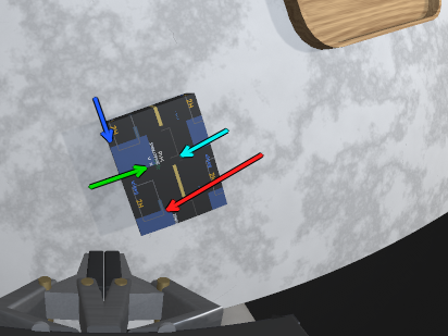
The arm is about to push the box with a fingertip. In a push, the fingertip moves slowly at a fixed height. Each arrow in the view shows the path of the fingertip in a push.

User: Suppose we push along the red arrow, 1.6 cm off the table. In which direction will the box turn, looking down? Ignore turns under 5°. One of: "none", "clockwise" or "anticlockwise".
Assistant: clockwise
